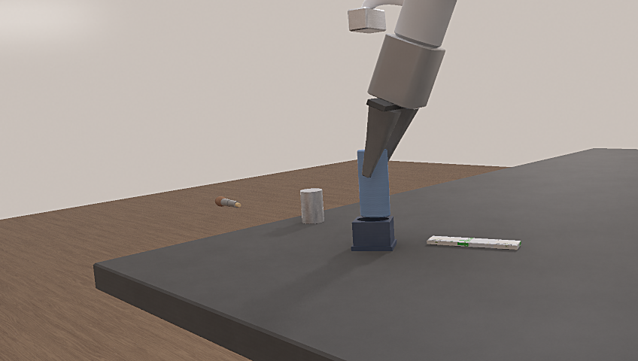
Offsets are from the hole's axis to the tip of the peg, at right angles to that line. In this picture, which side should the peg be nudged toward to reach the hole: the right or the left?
It should be nudged toward the left.
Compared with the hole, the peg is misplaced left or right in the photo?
Right
